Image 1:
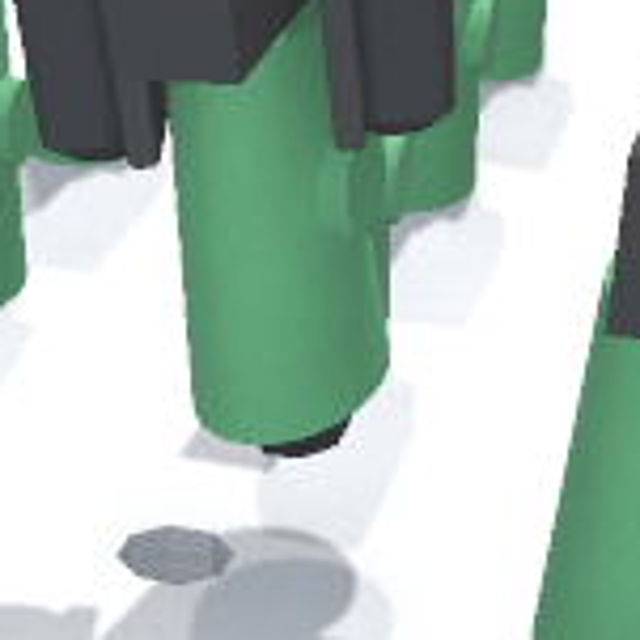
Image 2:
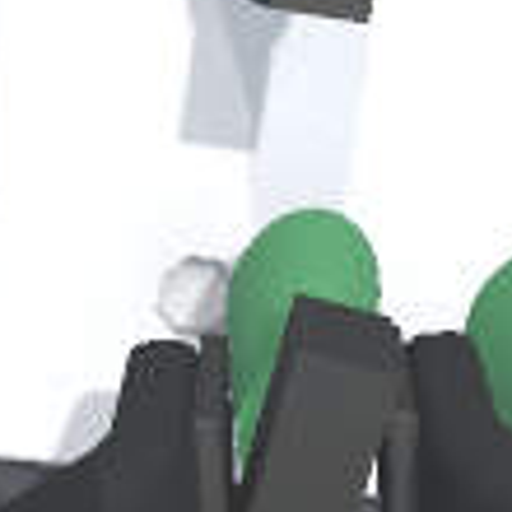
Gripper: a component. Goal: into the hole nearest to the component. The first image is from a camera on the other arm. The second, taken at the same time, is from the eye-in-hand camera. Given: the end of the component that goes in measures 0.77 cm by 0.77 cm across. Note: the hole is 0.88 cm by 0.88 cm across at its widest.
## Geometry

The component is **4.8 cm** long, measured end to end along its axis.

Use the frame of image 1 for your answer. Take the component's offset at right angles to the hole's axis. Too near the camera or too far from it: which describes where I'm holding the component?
Too far from it.

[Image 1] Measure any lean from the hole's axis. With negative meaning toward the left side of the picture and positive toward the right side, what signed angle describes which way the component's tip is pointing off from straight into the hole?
+9°

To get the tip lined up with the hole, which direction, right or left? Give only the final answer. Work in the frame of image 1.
left

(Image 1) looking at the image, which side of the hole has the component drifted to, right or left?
right

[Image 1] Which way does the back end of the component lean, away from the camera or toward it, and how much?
Toward the camera, 5 degrees.

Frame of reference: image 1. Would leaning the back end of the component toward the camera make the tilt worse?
Yes
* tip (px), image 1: [299, 431]
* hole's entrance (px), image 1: [175, 554]
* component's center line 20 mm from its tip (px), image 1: [269, 204]
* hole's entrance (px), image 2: [199, 298]
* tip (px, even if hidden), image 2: [301, 287]
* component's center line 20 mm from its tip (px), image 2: [304, 360]
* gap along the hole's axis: 10.4 mm
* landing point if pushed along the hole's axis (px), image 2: [285, 266]
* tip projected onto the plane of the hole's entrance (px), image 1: [292, 545]

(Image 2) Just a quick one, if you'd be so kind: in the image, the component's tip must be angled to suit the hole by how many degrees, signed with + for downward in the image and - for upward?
+6°

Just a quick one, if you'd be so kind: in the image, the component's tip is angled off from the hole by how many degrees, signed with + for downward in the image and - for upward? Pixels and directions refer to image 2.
-6°
